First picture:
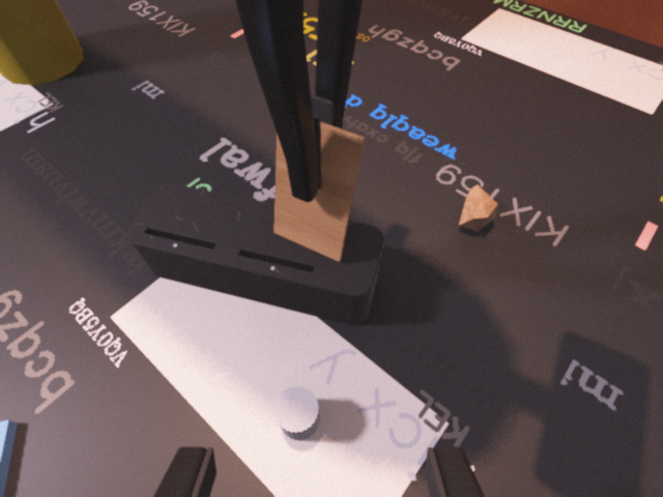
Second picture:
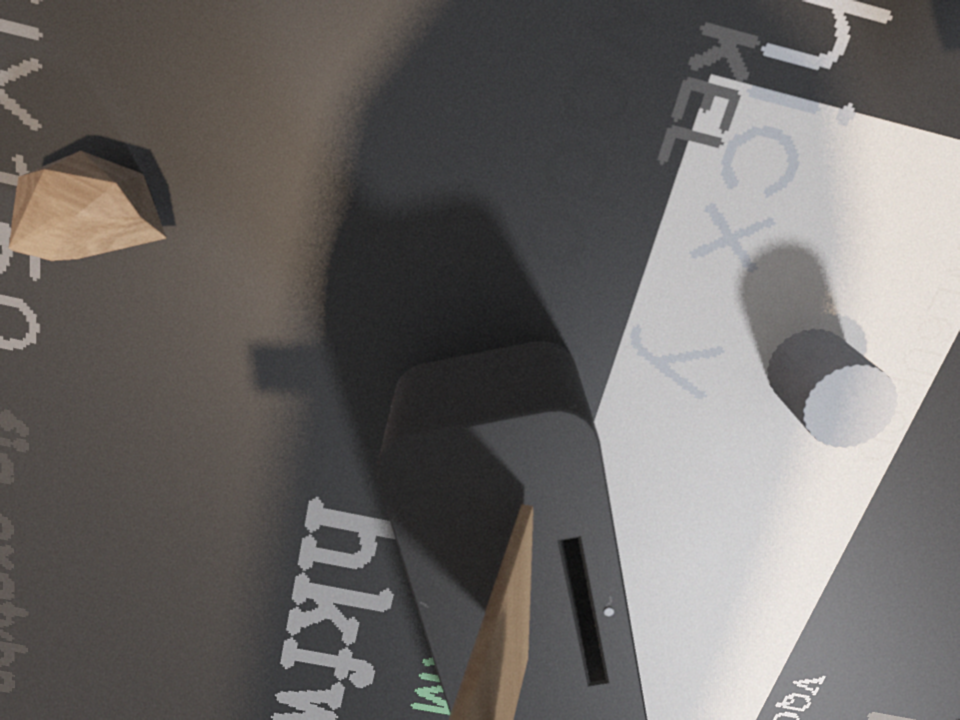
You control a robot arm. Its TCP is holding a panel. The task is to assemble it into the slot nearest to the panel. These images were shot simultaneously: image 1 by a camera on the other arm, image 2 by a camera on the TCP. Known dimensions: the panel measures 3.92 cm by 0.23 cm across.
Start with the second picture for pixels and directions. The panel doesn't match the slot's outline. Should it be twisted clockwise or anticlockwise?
anticlockwise
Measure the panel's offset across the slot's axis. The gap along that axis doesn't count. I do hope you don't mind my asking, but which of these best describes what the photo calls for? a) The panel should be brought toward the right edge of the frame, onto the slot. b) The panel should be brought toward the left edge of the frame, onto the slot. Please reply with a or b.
a
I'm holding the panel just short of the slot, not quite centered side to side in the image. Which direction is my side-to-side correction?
Rightward.
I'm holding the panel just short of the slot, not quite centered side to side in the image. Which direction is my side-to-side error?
Leftward.
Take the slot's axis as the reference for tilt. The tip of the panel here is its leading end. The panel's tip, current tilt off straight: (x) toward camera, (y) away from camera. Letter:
y
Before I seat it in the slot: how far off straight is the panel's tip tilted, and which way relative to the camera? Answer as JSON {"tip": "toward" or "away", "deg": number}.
{"tip": "away", "deg": 3}
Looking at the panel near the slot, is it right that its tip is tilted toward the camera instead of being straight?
No
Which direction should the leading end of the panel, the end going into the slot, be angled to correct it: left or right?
left
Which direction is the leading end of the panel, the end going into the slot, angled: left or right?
right
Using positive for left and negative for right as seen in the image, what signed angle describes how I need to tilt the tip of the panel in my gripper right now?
13°
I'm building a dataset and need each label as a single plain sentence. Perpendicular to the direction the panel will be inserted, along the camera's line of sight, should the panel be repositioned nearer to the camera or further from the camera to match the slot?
It should be repositioned further from the camera.
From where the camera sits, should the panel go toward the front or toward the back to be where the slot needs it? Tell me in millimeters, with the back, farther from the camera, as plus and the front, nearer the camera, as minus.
+13 mm
